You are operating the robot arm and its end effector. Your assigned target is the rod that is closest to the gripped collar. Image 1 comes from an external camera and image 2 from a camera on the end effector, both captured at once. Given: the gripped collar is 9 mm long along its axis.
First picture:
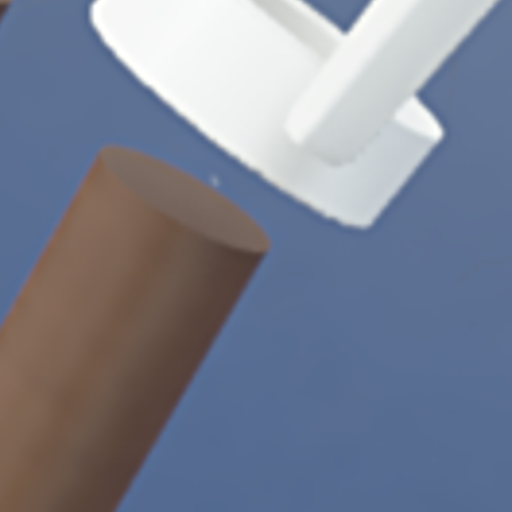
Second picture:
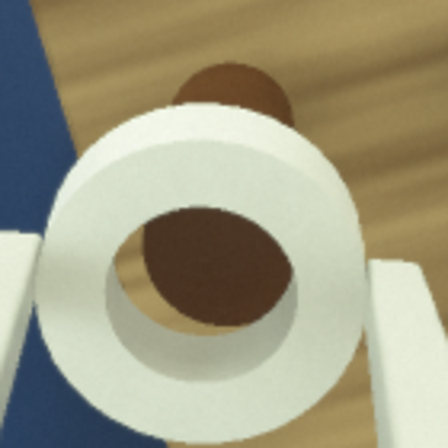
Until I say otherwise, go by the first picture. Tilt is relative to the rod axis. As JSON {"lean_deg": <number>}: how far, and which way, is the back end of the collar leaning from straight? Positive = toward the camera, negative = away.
{"lean_deg": -4}
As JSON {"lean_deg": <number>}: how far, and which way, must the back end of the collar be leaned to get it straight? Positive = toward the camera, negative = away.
{"lean_deg": 4}
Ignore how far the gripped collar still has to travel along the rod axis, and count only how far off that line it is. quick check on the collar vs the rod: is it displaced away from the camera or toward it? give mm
toward the camera, 2 mm
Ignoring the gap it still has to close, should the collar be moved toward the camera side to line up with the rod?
No
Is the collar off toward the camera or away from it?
toward
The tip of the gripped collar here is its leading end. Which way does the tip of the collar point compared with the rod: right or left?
Left
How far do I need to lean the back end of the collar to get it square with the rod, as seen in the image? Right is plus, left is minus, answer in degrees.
-8°
